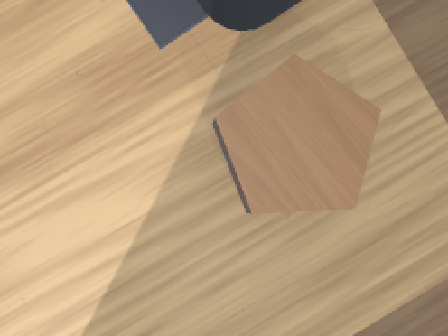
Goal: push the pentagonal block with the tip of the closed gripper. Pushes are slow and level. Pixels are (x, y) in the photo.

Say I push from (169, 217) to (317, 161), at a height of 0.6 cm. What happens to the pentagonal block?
It slides, and turns counterclockwise by about 35° (seen from above).
